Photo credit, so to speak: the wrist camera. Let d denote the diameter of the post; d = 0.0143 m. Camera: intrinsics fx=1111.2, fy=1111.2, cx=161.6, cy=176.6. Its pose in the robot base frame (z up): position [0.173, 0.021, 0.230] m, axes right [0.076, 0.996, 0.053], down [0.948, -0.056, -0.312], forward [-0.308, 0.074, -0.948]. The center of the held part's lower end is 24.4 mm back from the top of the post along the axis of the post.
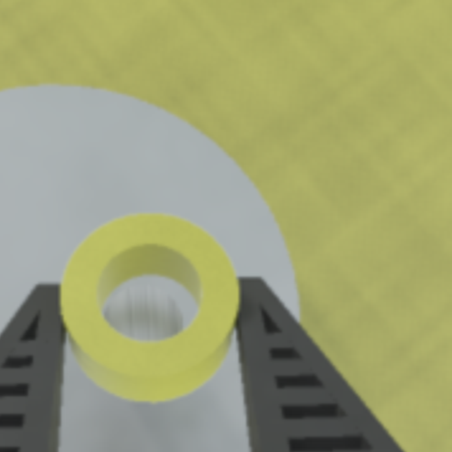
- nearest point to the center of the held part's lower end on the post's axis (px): (148, 295)
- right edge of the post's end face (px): (183, 325)
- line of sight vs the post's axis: 11 degrees
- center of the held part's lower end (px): (150, 321)
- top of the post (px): (142, 324)

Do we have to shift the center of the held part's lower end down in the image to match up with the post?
no

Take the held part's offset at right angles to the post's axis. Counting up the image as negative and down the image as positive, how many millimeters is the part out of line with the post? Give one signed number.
+4.0 mm

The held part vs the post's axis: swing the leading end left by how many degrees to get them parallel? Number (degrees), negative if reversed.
3

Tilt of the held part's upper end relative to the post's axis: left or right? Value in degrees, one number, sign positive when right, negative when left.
-3
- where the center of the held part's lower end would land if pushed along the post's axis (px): (144, 347)
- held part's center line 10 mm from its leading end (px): (149, 295)
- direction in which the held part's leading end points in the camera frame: [0.00, 0.49, 0.87]

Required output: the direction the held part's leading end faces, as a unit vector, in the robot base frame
[0.19, 0.04, -0.98]

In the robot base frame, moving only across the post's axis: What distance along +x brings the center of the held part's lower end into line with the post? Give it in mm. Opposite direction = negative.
-4.0
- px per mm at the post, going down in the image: 5.6
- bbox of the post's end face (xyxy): [102, 285, 183, 365]

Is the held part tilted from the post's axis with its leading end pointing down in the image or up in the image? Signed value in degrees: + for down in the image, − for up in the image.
11

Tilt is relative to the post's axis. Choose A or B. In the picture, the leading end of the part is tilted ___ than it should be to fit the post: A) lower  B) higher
A

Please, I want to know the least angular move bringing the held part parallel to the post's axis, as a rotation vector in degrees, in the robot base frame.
[-2, 11, 0]

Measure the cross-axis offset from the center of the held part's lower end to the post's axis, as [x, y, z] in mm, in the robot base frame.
[-4.0, 0.0, 0.0]
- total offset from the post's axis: 4.0 mm
